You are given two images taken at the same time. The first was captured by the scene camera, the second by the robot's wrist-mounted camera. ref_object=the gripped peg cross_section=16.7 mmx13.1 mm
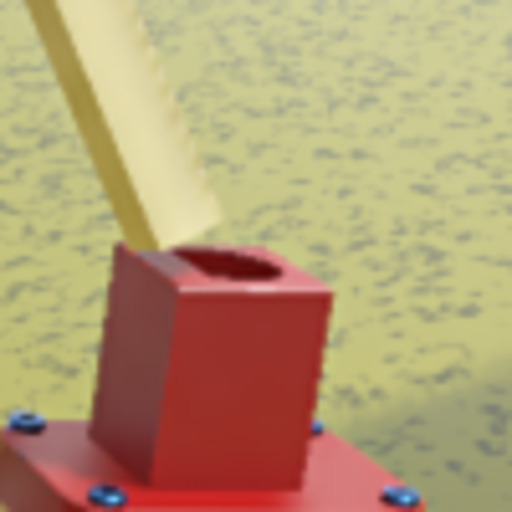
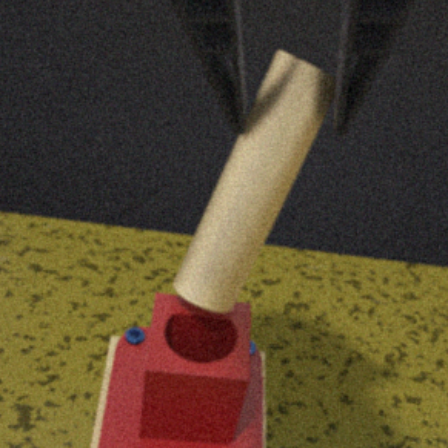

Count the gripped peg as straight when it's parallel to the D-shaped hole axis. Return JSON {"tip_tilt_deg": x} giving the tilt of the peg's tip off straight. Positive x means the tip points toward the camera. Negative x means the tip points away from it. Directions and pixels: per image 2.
{"tip_tilt_deg": 28.0}
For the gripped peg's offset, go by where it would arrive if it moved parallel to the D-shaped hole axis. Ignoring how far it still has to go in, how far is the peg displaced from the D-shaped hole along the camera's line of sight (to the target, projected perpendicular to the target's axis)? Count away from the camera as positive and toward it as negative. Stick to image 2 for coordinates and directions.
+9.4 mm
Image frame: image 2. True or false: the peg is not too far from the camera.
False
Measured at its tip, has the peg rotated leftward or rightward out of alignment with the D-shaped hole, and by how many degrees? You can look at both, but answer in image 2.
Leftward, 13.8°
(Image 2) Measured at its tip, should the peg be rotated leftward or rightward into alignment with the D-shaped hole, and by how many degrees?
Rightward, 13.8°
